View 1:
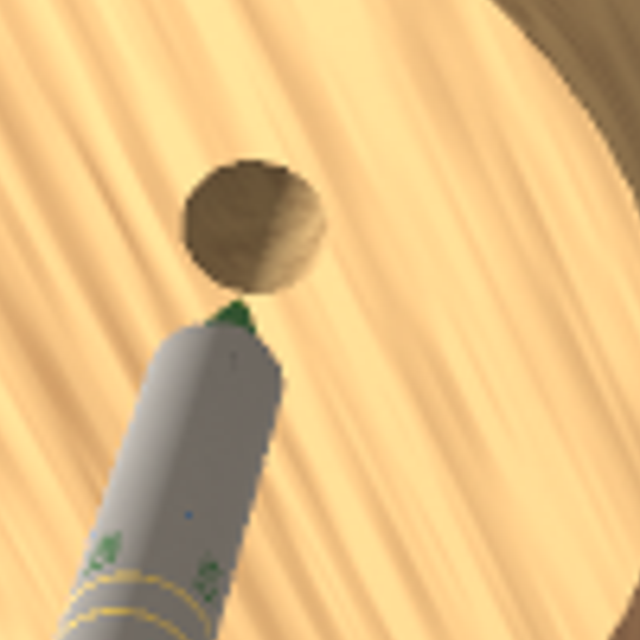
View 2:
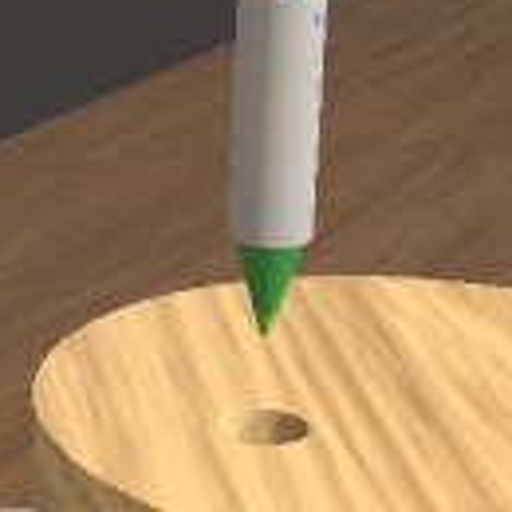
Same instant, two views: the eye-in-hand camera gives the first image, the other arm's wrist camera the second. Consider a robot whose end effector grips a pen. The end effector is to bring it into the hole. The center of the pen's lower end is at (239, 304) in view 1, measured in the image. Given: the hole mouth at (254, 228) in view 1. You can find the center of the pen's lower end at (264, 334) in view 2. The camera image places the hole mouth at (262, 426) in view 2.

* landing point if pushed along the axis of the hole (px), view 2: (259, 424)
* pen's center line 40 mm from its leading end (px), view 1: (146, 605)
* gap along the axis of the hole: 10.9 mm
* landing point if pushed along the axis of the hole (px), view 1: (261, 235)
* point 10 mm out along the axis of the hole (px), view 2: (267, 344)
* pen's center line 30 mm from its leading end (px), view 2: (278, 71)
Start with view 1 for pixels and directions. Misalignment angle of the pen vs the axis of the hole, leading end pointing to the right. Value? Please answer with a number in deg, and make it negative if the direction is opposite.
0
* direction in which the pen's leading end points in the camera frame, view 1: [0.25, -0.58, 0.77]
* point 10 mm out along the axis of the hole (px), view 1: (234, 291)
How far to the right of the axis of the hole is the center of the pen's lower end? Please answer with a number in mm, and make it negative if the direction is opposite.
0.6
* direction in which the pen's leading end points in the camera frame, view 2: [0.01, 0.93, 0.36]
